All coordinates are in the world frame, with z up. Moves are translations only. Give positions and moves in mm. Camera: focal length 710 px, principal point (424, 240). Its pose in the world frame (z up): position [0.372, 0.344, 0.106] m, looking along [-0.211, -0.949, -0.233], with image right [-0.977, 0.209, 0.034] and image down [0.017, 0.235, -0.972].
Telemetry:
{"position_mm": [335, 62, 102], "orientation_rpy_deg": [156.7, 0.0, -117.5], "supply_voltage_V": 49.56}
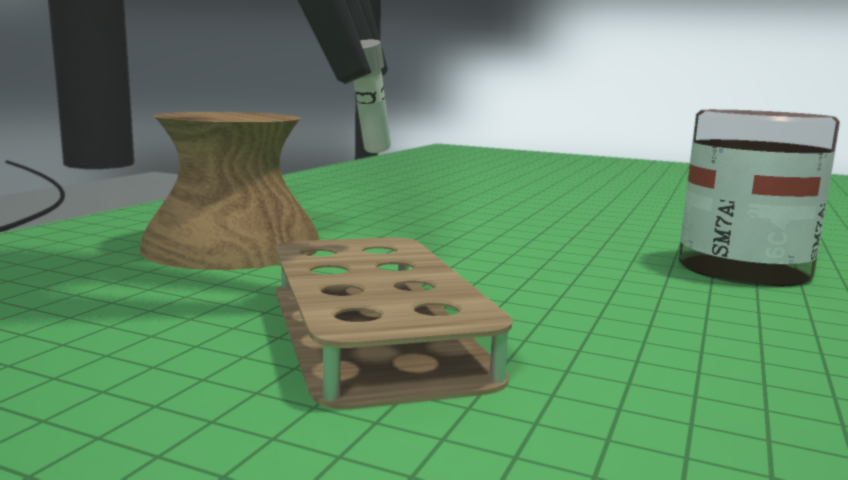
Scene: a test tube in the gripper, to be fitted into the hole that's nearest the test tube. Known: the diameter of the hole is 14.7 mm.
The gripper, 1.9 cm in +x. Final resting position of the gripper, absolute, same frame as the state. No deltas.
[354, 62, 102]

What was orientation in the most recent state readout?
[156.7, 0.0, -117.5]
